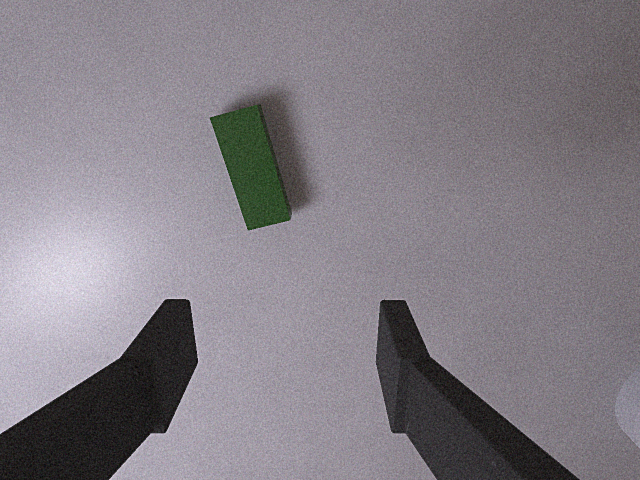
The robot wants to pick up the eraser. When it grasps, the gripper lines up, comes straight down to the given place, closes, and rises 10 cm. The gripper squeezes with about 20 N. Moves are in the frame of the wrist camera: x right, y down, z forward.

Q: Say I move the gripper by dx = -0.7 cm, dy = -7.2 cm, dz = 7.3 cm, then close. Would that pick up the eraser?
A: No.

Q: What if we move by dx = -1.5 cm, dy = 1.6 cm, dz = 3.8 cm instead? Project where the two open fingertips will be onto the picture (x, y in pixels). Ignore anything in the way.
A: [190, 348] and [329, 348]

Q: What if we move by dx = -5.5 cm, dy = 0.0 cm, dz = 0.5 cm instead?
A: [38, 329] and [214, 329]
